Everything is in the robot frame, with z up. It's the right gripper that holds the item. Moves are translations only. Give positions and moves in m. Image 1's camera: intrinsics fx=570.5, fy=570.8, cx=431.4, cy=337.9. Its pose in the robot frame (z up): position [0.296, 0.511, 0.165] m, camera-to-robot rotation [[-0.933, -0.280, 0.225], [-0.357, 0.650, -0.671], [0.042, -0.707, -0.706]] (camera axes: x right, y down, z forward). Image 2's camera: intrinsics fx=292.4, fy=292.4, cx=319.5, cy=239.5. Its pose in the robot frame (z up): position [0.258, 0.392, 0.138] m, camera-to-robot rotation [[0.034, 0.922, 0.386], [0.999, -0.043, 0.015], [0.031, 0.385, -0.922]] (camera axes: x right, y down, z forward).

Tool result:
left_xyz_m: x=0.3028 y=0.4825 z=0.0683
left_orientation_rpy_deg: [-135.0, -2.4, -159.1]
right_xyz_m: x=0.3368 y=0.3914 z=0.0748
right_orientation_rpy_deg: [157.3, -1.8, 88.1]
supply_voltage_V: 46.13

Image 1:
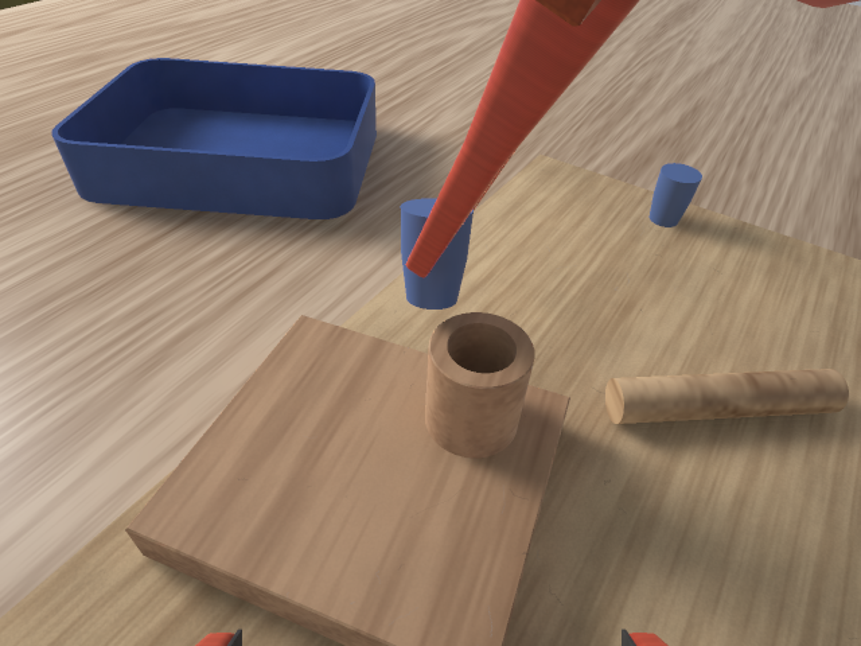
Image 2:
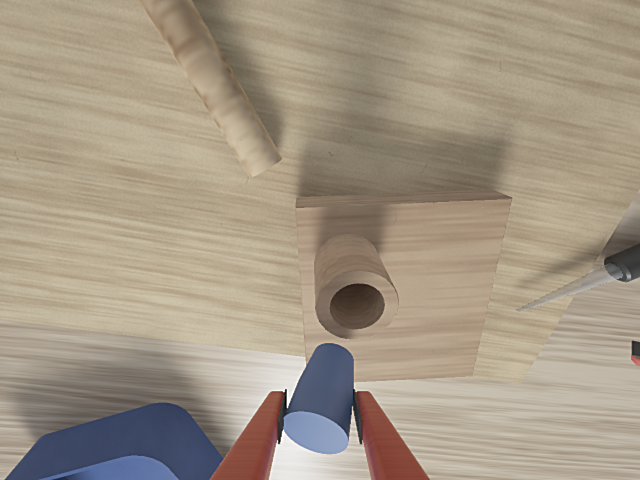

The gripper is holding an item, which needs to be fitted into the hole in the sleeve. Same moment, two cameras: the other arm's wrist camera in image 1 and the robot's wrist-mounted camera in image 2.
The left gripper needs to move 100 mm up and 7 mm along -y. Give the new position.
x=0.3028 y=0.4755 z=0.1683

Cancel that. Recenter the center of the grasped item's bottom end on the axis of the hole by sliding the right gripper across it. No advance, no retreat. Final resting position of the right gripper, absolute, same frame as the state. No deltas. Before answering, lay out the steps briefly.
Now at x=0.3368 y=0.3914 z=0.0748
Move by x=-0.0178 y=0.0086 z=0.0000
x: 0.3368 - 0.0178 = 0.3190
y: 0.3914 + 0.0086 = 0.4000
z: 0.0748 + 0.0000 = 0.0748
Final answer: x=0.3190 y=0.4000 z=0.0748
